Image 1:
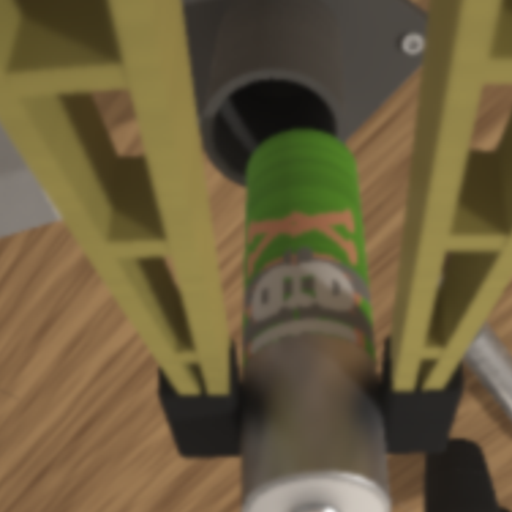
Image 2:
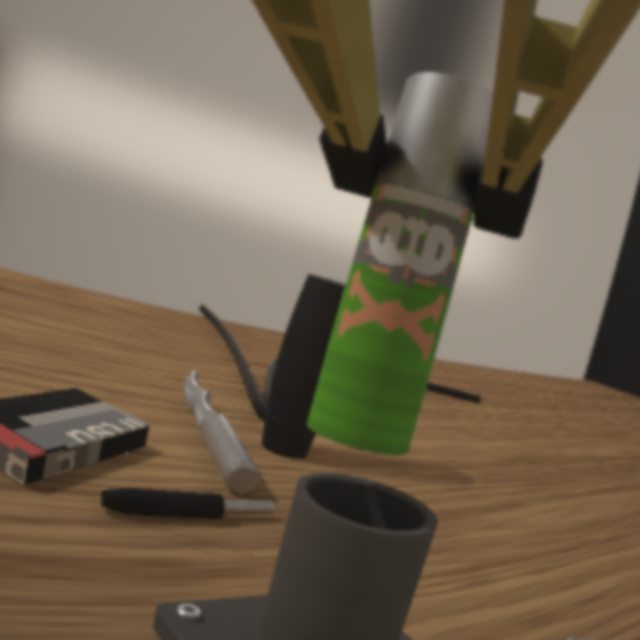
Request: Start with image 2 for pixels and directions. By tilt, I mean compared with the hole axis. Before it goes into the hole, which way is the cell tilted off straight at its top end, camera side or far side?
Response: Far side

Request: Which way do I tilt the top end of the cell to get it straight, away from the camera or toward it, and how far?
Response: Toward the camera, 5.0 degrees

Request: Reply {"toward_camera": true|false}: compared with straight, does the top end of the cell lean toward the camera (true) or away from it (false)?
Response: {"toward_camera": false}

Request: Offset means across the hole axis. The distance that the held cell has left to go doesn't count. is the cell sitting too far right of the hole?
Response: no

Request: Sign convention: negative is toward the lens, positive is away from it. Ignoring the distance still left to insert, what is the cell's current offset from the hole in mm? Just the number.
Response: 2.2
